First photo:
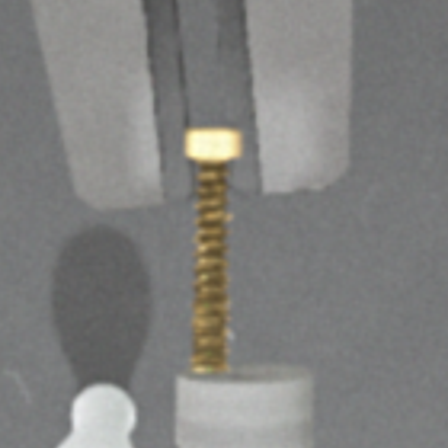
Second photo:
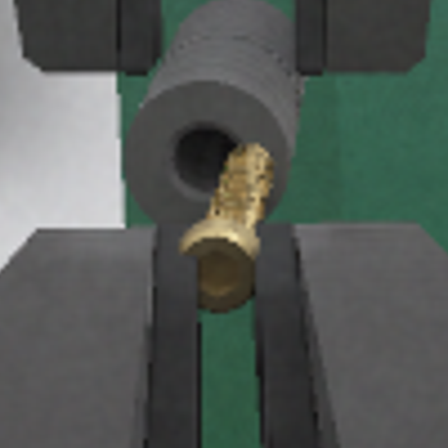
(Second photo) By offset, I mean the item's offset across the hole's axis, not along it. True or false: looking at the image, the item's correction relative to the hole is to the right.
False
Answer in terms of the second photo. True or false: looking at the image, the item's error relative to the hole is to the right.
True
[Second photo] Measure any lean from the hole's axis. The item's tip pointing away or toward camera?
toward
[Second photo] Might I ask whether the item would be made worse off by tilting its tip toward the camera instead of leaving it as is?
Yes
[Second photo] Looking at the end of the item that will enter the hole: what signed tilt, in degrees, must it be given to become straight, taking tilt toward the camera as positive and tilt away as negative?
-2°
